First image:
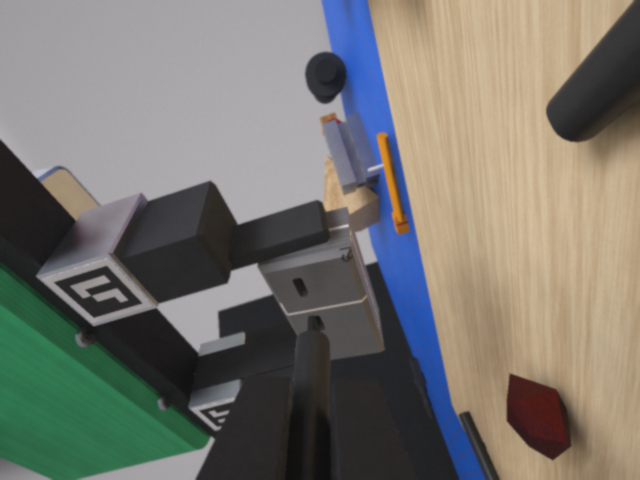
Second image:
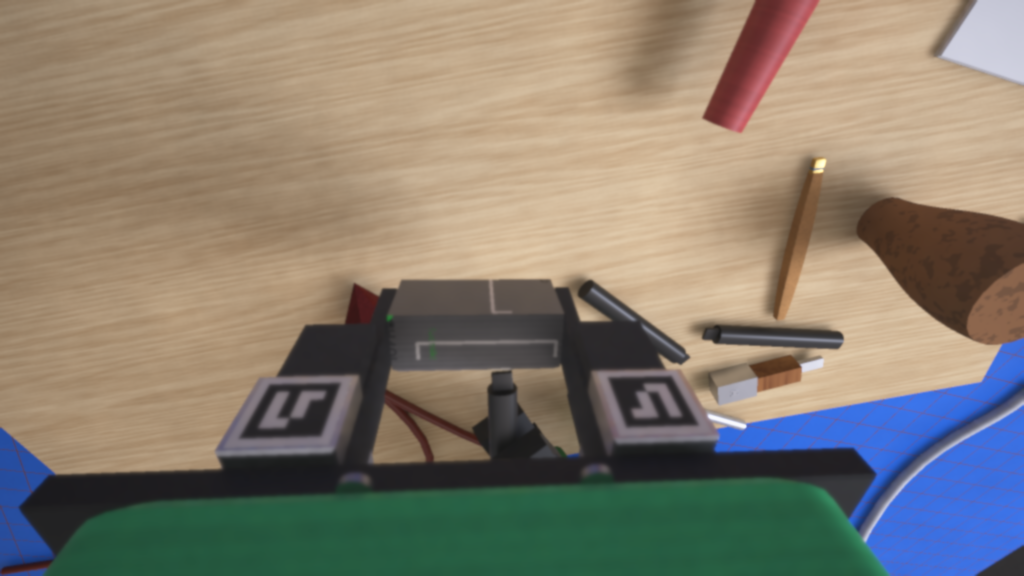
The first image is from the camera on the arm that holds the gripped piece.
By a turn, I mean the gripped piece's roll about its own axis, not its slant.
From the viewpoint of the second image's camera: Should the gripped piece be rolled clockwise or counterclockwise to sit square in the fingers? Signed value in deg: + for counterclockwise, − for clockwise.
16
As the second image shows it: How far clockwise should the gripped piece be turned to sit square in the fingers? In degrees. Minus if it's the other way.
-16
